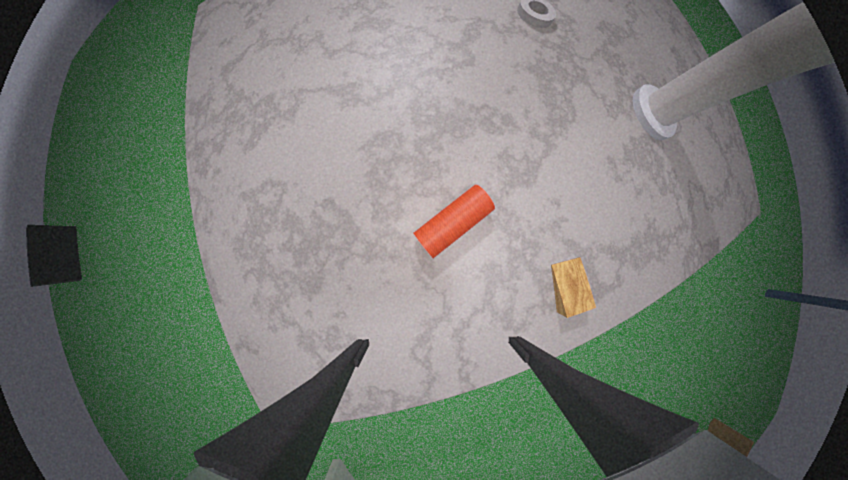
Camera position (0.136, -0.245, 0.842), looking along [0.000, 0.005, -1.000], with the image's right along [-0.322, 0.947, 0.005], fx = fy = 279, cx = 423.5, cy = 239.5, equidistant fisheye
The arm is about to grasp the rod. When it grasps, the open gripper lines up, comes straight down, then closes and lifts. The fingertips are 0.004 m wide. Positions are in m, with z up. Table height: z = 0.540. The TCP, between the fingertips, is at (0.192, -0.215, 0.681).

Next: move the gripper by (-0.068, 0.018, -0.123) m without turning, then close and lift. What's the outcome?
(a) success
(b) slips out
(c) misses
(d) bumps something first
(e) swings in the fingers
d
